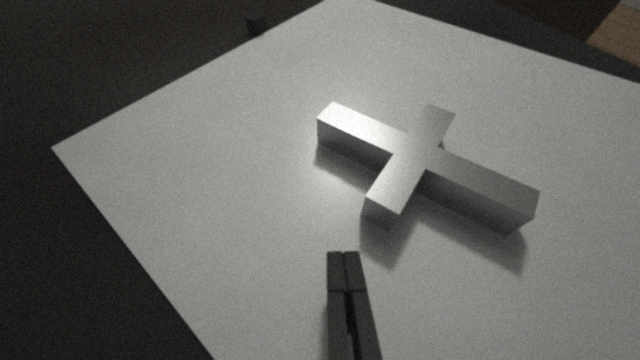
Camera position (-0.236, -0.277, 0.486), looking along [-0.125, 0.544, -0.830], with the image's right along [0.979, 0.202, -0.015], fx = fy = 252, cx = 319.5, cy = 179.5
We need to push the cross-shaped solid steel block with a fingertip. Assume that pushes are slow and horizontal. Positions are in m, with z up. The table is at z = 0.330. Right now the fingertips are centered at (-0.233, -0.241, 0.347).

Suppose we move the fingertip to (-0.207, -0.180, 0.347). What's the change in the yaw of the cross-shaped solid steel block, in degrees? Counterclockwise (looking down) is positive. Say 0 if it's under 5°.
0

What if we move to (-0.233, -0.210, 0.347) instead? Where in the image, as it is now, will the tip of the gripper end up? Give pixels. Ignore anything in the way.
(350, 219)
